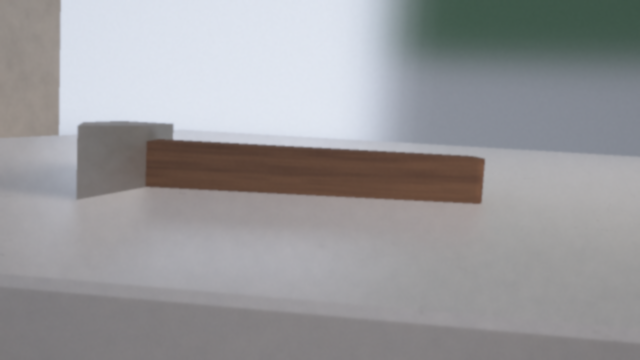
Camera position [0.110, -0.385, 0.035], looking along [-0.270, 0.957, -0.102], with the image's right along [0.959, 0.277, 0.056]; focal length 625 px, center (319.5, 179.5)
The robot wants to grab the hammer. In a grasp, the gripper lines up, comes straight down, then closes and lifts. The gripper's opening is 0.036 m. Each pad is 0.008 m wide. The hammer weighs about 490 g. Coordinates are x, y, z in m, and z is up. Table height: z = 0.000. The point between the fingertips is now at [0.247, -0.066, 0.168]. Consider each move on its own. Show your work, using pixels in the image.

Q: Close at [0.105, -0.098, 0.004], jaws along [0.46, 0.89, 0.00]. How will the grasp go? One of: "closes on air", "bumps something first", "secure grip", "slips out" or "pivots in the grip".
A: Open fingertips: [461, 195] and [502, 191]
Their height above the table: 0.004 m
Way in: clear.
The fingers overlap it by 0.016 m from their tips.
They meet a corner or a slope.
That's too steep for friction to hold.
Answer: slips out

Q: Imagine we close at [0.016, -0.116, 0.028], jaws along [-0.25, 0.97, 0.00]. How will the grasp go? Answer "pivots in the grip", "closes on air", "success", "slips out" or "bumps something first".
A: Open fingertips: [280, 130] and [287, 129]
Their height above the table: 0.028 m
Way in: clear.
Between the pads: nothing. They close 0.008 m short of it.
Answer: closes on air
